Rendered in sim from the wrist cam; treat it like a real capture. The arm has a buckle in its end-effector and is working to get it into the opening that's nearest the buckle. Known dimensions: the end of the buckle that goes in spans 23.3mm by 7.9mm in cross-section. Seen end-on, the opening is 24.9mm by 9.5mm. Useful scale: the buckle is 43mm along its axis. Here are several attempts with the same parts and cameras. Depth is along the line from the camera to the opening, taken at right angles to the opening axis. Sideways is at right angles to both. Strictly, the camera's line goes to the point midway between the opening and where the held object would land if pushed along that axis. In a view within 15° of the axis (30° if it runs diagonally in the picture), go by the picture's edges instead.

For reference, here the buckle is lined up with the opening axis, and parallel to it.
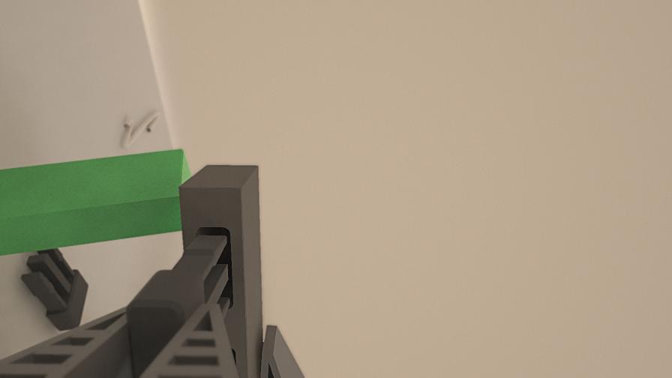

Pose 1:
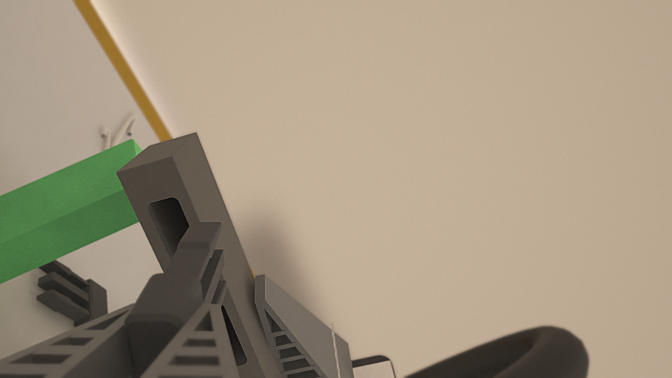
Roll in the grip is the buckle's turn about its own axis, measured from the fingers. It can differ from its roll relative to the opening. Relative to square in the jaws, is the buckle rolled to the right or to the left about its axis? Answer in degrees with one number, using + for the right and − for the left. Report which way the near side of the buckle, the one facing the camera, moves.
0.3
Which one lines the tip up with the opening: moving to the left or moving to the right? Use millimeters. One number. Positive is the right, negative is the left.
-10.4
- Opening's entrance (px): [177, 237]
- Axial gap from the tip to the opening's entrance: 11.0 mm

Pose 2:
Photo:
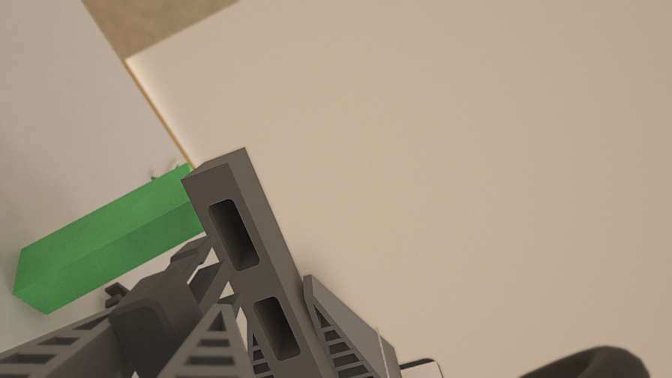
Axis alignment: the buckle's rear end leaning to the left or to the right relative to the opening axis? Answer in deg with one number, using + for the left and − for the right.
0.1
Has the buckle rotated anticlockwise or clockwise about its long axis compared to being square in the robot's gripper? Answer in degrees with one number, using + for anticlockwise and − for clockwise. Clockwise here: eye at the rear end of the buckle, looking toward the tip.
21.4
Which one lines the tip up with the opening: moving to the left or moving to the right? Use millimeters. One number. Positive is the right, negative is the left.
-0.5
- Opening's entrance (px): [234, 235]
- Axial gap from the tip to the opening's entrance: 26.5 mm
